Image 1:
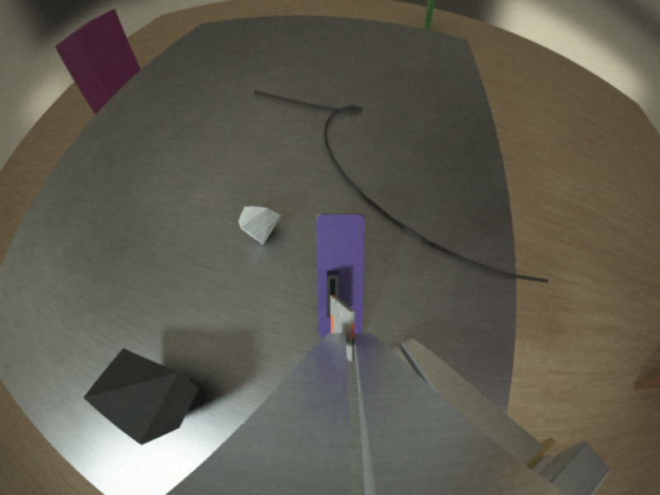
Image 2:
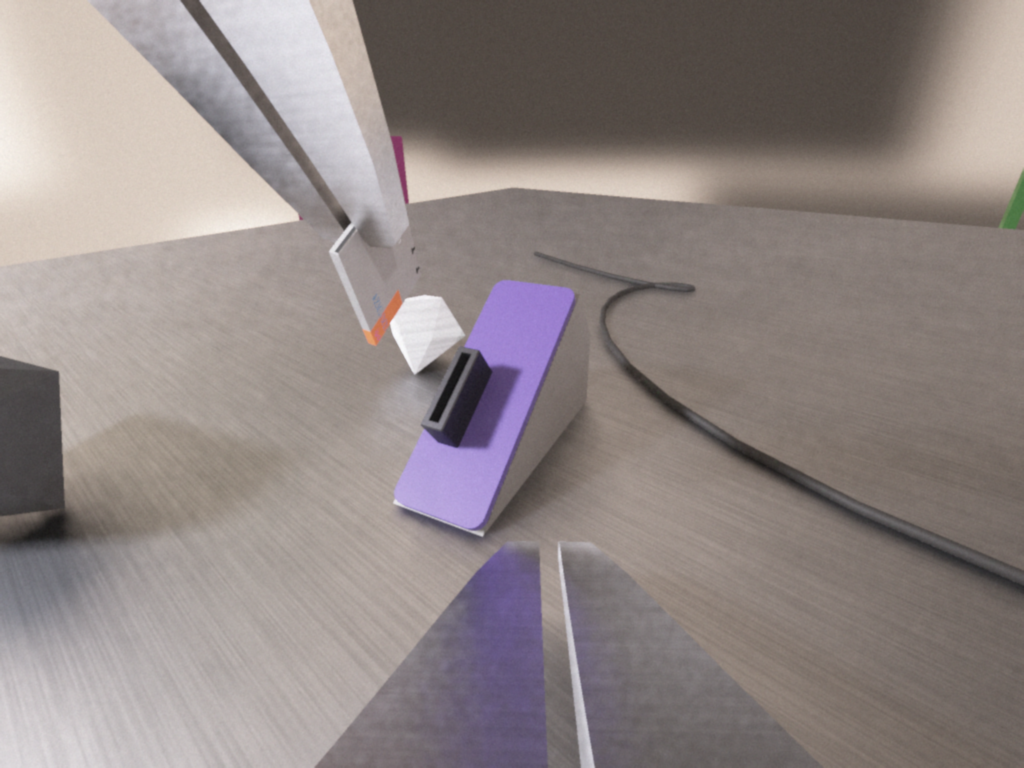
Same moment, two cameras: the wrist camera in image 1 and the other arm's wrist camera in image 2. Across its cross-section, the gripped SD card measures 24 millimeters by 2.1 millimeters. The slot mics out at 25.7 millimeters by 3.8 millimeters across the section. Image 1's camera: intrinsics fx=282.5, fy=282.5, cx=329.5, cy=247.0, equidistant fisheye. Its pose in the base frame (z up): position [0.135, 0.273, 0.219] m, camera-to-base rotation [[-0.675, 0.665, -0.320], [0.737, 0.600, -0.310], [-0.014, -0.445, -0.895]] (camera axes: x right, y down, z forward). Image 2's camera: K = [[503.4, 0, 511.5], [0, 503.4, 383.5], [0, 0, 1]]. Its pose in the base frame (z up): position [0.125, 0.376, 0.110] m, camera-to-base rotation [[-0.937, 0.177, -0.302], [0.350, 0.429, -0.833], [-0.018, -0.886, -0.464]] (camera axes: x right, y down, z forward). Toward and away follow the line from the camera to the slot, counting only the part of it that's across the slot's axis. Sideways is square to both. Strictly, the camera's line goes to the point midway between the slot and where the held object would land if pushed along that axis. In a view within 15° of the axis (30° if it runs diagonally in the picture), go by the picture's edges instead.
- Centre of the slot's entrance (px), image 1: [332, 296]
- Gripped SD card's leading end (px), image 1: [332, 316]
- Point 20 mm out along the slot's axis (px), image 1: [332, 307]
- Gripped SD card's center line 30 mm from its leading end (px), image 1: [350, 335]
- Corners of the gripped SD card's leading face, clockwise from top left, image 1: [330, 295], [334, 294], [334, 336], [330, 336]
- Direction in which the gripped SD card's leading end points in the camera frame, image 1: [-0.27, -0.06, 0.96]
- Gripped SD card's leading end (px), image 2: [396, 308]
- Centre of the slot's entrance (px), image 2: [450, 386]
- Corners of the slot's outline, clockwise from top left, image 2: [461, 351], [471, 353], [438, 423], [428, 420]
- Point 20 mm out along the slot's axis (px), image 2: [424, 352]
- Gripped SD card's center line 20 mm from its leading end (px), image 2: [378, 253]
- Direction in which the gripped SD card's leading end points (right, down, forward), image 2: [-0.01, 0.48, 0.88]
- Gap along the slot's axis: 38.6 mm
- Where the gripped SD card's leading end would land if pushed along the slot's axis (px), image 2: [452, 382]
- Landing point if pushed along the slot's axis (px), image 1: [332, 294]
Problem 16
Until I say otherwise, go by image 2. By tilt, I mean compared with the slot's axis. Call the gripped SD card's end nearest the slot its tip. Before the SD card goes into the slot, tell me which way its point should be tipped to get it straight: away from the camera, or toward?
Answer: Toward
